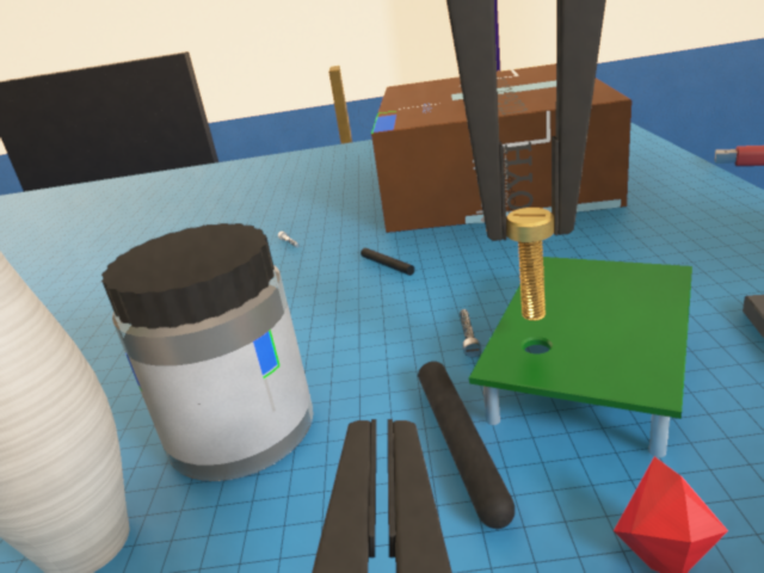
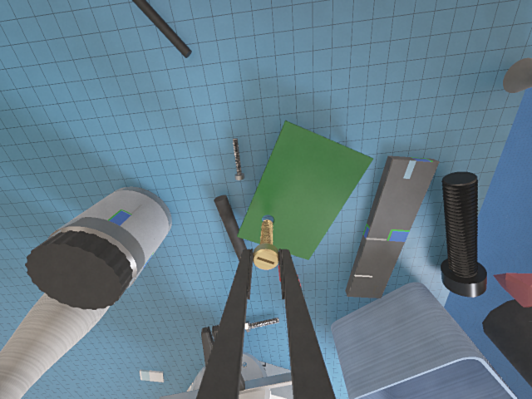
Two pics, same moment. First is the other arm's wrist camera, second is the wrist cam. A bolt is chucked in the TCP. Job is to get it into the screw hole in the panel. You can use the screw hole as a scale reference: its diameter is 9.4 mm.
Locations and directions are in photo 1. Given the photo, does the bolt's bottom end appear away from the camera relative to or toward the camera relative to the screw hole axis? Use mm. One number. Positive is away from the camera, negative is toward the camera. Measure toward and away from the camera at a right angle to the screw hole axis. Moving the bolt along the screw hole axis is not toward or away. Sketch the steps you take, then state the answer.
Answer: Photo 1: tip at [533, 315], screw hole at [536, 345]
Photo 2: tip at [267, 224], screw hole at [267, 220]
Let g be the gap along the axis, d the offset away from photo 1's camera, and s the offset to the right in photo 1
s ≈ -0.8 mm
In photo 1 it looks 10.4 mm out along the axis: 0.83 g + 0.55 d = 10.4
In photo 2 it looks 2.4 mm out along the axis: 0.53 g - 0.84 d + 0.11 s = 2.4
Solving: g = 10.2 mm, d = 3.5 mm
Final answer: +3.5
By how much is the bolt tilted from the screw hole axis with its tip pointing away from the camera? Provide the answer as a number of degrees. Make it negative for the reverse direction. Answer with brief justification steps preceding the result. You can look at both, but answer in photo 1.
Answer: If it were straight, the bolt would be seen about 59° from end-on
It's seen about 59° from end-on
Its back end leans 59 - 59 = 0°
Final answer: 0
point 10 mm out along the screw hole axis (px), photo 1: [536, 320]
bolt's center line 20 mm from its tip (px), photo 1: [531, 263]
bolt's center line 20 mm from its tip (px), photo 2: [266, 241]
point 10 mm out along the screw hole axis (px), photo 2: [267, 228]
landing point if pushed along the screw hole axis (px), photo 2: [267, 216]
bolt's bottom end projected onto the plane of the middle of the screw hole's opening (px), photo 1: [534, 339]
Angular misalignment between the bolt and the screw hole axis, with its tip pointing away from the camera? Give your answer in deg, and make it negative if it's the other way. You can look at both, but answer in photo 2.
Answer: 0
